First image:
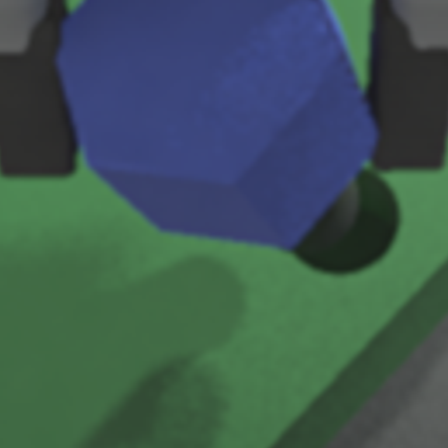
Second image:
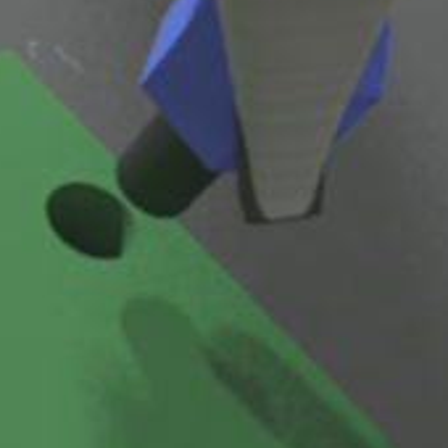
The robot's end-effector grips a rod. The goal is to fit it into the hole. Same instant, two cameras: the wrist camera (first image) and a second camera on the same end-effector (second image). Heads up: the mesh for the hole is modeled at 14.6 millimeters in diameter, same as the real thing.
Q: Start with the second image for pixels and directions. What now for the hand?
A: Swing the rod's top 5 deg left and 8 deg away from the camera, pivoting on its leading end. Move the rod 4.1 mm left and 1.1 mm away from the camera. Then push it straight in.
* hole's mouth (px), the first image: (340, 218)
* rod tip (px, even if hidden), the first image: (308, 207)
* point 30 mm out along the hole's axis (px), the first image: (319, 112)
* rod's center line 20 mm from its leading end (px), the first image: (258, 139)
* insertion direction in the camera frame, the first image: [0.09, 0.31, 0.95]
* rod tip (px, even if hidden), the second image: (150, 186)
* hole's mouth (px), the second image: (92, 220)
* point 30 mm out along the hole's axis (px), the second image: (184, 80)
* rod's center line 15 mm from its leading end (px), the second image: (201, 129)
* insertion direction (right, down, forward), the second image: [-0.53, 0.61, 0.59]
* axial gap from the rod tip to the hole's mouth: 12.5 mm
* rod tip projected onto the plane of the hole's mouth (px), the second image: (113, 239)
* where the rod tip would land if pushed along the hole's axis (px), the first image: (318, 244)
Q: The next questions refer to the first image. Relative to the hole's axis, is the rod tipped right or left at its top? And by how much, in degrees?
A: 9 deg left
